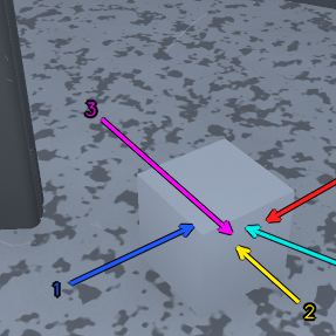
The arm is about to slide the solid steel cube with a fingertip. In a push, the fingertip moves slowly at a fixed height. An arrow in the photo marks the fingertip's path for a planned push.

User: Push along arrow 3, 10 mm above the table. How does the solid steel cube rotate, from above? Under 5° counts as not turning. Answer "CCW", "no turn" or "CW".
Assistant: CW
